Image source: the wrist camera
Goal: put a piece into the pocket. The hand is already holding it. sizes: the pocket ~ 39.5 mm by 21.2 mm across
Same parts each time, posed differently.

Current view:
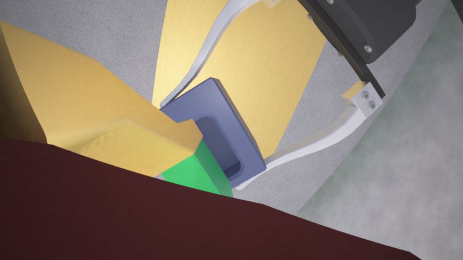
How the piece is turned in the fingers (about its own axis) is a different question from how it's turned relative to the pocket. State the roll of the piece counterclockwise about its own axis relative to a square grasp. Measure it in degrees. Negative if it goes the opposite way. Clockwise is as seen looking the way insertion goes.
-0.1

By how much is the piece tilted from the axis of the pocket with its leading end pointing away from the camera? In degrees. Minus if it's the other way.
4.9

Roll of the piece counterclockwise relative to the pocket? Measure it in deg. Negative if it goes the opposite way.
0.0

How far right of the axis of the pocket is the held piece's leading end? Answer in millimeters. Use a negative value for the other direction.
-1.7

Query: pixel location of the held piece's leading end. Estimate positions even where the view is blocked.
(204,165)

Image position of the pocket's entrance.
(211,151)

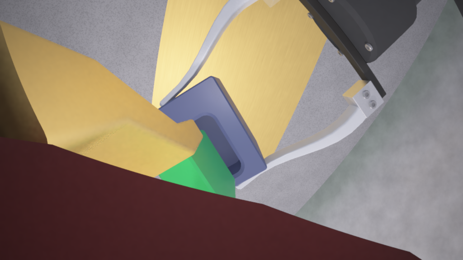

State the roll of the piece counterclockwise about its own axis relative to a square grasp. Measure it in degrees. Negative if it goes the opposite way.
0.0

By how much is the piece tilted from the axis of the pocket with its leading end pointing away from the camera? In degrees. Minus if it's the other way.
0.0

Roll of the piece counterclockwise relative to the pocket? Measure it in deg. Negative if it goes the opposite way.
0.0

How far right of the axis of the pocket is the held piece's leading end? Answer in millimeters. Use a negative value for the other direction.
0.0

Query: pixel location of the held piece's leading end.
(208,161)

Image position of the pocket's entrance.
(211,150)

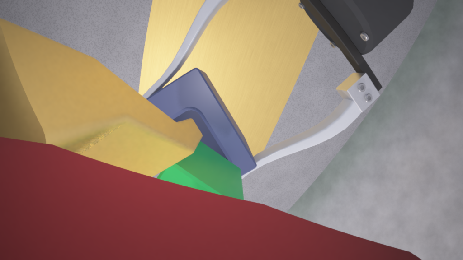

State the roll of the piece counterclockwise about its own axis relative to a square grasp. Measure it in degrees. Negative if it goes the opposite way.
23.3

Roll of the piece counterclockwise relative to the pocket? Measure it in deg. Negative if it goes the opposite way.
23.3

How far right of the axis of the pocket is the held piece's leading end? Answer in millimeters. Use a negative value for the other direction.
7.5

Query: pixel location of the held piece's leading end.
(208,162)

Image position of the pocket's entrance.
(196,148)

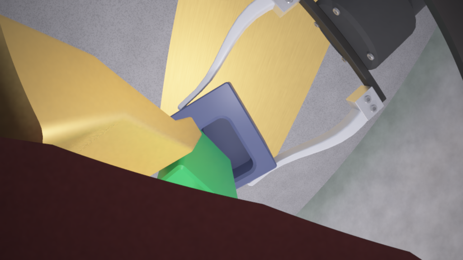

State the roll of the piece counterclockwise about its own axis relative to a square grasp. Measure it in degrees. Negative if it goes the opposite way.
9.2

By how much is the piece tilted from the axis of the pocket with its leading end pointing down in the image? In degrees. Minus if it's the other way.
-11.4

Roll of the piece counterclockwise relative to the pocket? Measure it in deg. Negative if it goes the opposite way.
9.3

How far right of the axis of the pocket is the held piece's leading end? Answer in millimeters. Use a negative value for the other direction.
-11.5

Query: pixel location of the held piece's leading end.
(200,148)

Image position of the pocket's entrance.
(226,150)

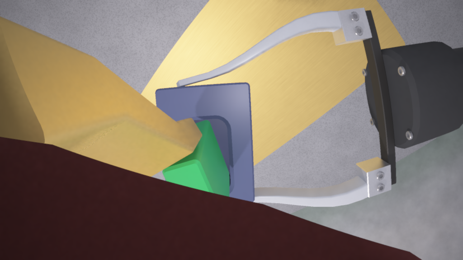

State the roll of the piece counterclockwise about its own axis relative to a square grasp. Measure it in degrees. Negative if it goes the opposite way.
-12.6

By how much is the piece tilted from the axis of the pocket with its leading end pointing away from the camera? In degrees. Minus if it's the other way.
-8.0

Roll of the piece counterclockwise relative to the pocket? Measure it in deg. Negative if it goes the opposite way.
14.9

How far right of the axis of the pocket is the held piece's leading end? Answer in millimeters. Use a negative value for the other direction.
-1.4

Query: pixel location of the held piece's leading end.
(207,151)

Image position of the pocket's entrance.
(208,158)

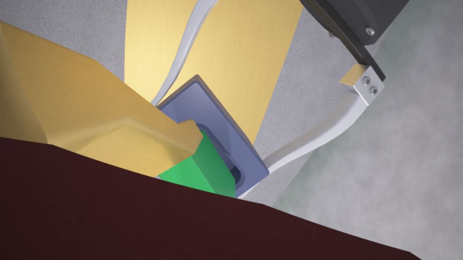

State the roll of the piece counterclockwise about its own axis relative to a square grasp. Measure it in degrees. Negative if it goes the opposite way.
0.0

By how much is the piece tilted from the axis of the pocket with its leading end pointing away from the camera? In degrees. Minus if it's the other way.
5.2

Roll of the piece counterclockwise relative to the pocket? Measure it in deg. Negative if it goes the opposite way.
-6.4

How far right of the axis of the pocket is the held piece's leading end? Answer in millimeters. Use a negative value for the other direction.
1.0

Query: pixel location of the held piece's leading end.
(208,161)

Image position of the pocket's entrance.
(206,164)

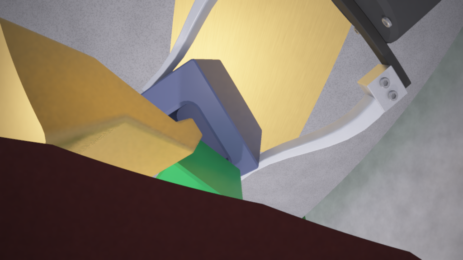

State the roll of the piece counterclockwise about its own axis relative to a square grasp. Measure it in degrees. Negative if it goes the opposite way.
20.9

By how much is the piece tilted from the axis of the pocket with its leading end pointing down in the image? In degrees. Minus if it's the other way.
4.8

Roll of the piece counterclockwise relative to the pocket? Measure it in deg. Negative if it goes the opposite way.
20.9

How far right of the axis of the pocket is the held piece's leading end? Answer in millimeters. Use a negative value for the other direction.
7.8

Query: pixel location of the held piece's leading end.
(208,161)

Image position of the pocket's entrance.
(194,144)

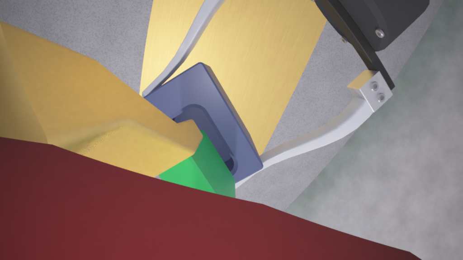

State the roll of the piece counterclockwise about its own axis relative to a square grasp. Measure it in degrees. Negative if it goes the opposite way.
0.0

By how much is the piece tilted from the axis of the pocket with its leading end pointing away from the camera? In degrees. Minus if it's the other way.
1.8

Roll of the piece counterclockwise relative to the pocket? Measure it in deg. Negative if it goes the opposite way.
0.6

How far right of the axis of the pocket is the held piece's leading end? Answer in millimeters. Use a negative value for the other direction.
5.4

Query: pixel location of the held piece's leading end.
(208,161)

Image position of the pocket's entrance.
(200,147)
